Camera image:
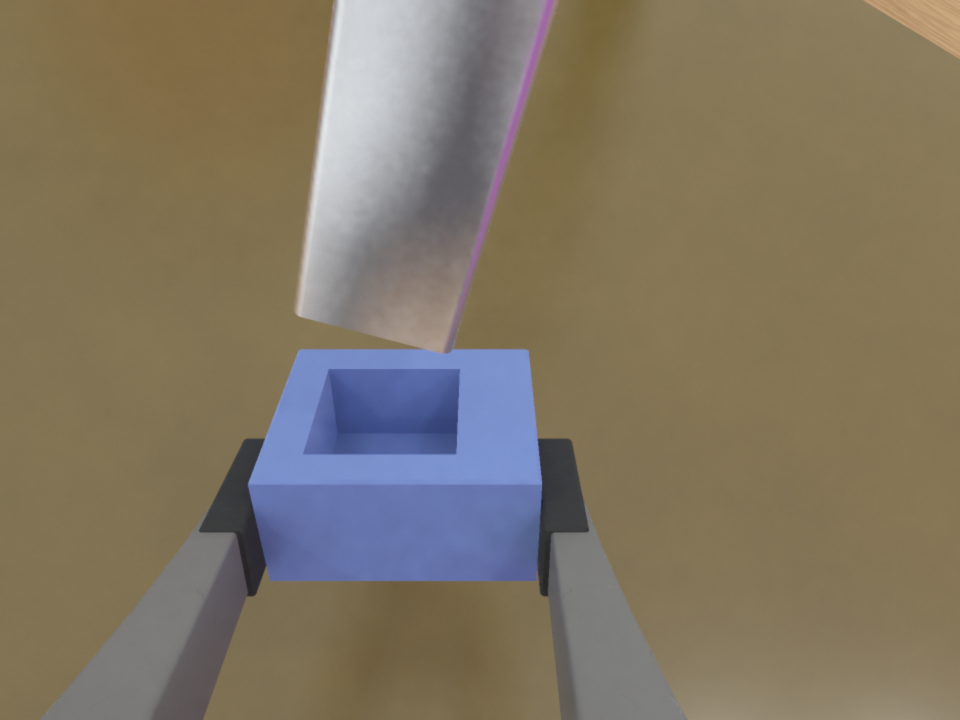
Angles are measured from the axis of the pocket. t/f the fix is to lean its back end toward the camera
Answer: false
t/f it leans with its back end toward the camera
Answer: true
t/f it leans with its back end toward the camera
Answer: true
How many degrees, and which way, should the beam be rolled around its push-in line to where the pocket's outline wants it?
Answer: 4° counterclockwise.
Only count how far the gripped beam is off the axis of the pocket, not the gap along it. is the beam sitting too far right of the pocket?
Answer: yes
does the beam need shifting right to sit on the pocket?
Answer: no
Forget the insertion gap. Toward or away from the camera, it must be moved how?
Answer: Away from the camera
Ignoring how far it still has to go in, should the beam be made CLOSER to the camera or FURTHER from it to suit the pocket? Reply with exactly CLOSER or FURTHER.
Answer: FURTHER
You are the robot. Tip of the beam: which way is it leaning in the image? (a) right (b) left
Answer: b
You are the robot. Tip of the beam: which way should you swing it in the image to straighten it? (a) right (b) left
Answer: a
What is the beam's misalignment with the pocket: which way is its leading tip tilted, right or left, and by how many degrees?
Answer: Left, 14 degrees
